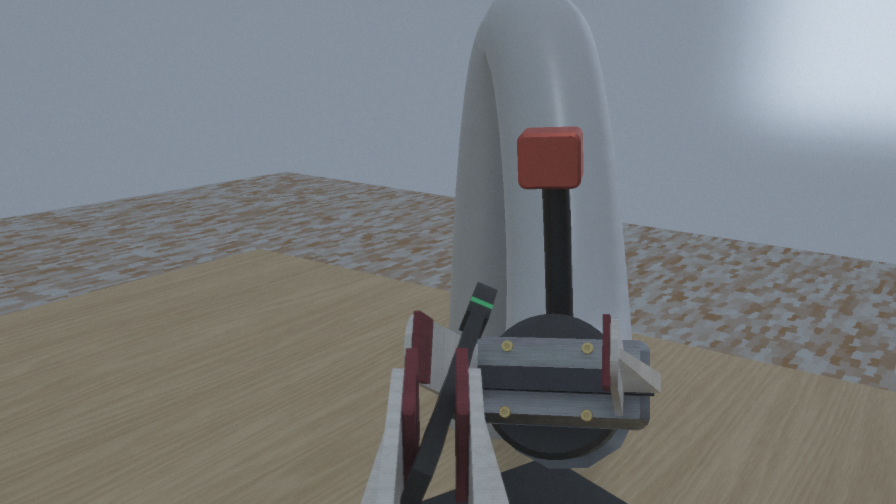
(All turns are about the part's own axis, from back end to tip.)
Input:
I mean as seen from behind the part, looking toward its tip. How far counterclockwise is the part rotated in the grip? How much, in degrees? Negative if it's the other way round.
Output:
-21
